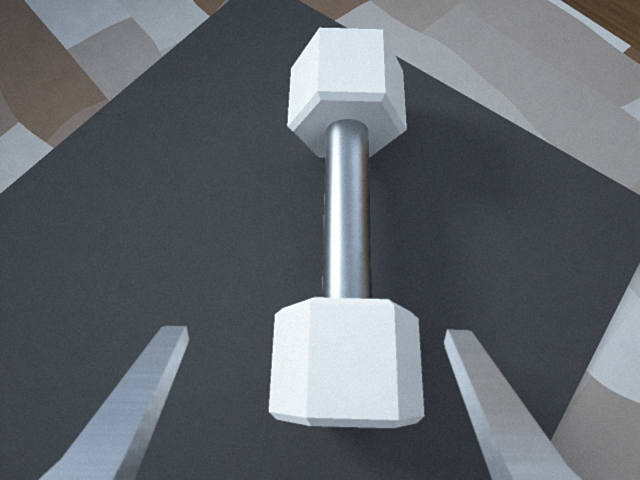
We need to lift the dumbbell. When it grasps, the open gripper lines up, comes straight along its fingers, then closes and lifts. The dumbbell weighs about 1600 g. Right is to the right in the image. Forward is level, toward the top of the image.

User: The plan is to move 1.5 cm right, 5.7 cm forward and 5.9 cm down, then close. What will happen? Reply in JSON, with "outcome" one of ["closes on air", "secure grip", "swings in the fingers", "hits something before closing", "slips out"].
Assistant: {"outcome": "slips out"}

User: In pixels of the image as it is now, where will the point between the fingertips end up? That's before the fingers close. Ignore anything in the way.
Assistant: (346, 229)

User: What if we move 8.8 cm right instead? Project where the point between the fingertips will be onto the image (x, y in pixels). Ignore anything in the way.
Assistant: (618, 334)

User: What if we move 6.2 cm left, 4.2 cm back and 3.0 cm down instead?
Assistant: (123, 479)
